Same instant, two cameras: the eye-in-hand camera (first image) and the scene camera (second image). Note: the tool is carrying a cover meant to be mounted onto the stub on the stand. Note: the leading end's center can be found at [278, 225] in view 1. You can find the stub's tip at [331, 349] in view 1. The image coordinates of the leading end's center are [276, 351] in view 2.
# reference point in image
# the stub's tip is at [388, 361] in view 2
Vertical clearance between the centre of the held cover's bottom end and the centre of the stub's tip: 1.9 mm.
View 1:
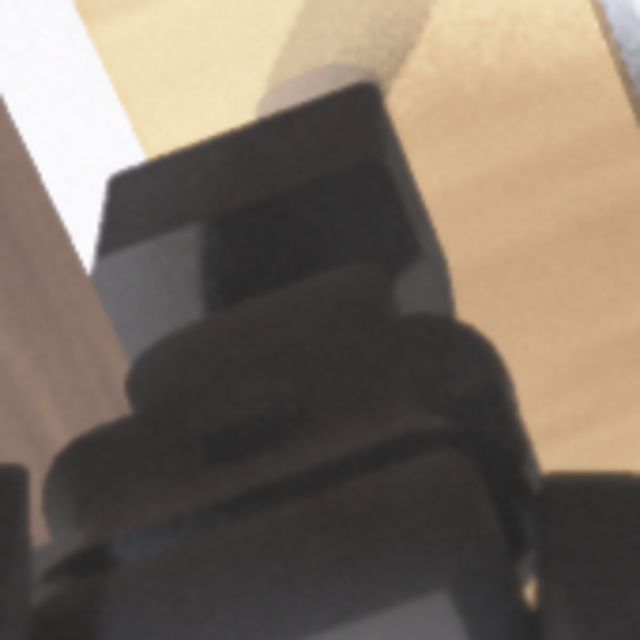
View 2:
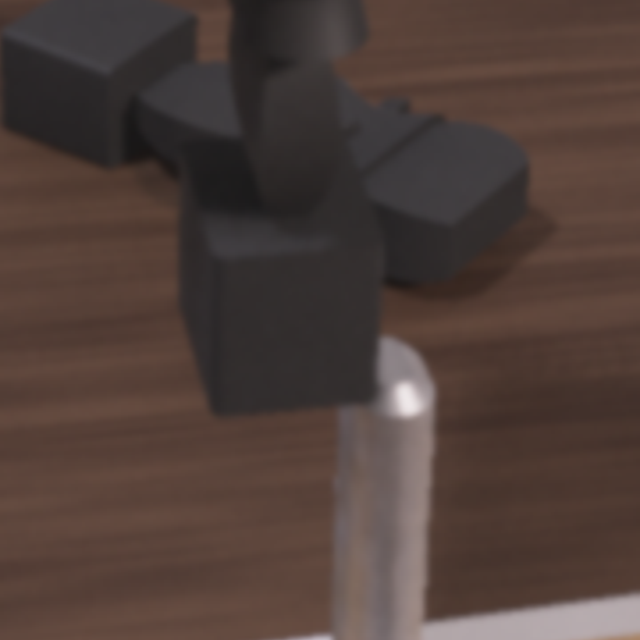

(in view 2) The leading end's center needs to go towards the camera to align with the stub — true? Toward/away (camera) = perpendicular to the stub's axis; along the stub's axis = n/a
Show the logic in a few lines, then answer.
View 2: leading end at [276, 351], stub at [388, 361]
View 1: leading end at [278, 225], stub at [331, 349]
Let g be the gap along the axis, d the offset away from view 2's camera, and s the offset to the right in view 2
s ≈ -9.4 mm
In view 2 it looks 0.4 mm out along the axis: 0.82 g + 0.57 d + 0.01 s = 0.4
In view 1 it looks -2.8 mm across the axis (right is positive): 1.0 d + 0.1 s = -2.8
Solving: g = 1.9 mm, d = -1.9 mm
So: no
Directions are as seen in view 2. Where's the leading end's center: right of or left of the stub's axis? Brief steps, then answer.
Leading end at [276, 351], stub at [388, 361]
Gap along the axis ≈ 1.9 mm
Pushed straight on, it lands at [275, 370]
Its miss has a component of 112.3 px left
Scale that way ≈ 11.93 px/mm
Offset = 112.3 / 11.93 = 9.4 mm
So: left
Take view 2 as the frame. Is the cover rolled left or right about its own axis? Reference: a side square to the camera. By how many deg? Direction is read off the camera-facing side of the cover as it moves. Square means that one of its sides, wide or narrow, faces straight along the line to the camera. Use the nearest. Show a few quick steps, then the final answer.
Across its leading end, its midline runs from [193, 359] to [358, 344]
Square to the camera, that would run from [192, 349] to [359, 353]
So it's rolled about 11° right
So: right, 11°
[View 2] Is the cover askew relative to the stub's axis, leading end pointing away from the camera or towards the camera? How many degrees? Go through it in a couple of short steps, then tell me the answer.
If it were straight, the cover would be seen about 55° from end-on
It's seen about 55° from end-on
Its tail end leans 55 - 55 = 0°
So: 0°
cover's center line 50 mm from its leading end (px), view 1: [281, 589]
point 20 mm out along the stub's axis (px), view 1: [338, 478]
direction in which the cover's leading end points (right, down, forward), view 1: [-0.08, -0.35, 0.93]
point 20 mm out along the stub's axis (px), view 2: [397, 161]
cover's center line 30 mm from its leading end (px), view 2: [284, 42]
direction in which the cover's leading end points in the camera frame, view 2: [-0.09, 0.84, 0.54]
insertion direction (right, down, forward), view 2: [-0.09, 0.84, 0.54]
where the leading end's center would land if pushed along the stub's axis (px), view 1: [278, 215]
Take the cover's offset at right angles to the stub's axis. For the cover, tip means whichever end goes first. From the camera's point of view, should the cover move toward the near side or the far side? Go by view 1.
Toward the far side.
